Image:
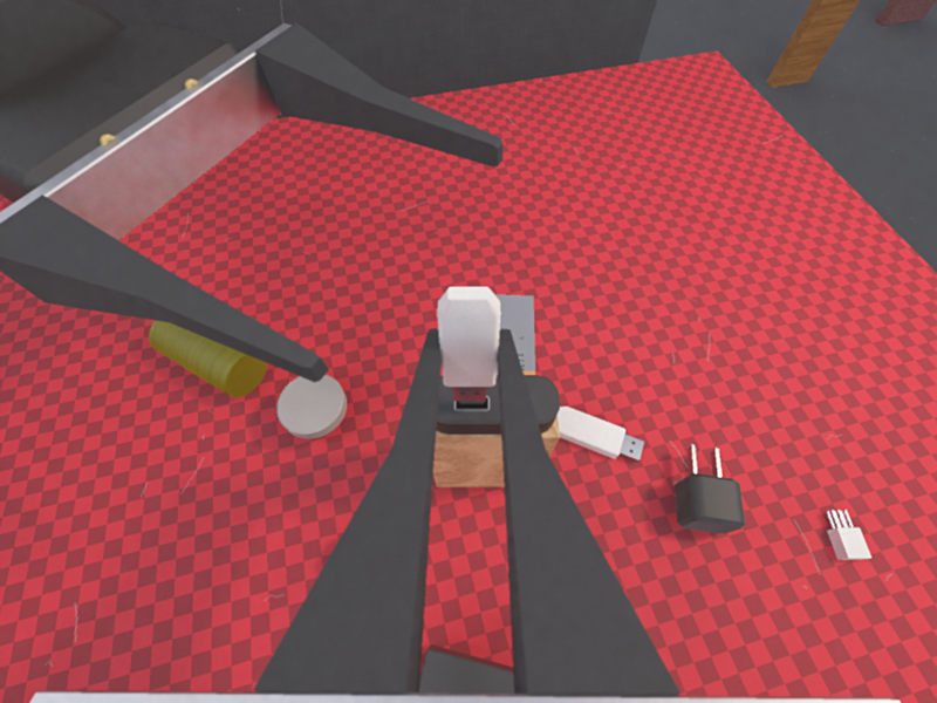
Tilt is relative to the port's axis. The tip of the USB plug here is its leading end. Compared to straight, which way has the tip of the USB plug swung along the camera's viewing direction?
Toward the camera
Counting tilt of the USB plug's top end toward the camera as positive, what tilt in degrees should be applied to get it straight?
8°
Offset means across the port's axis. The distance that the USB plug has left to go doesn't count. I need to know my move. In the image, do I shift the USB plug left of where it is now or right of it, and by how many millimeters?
Right of it, 0.9 mm
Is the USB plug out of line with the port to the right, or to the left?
left
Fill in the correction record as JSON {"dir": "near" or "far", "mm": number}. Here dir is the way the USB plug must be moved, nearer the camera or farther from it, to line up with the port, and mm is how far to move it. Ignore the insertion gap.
{"dir": "far", "mm": 0.8}
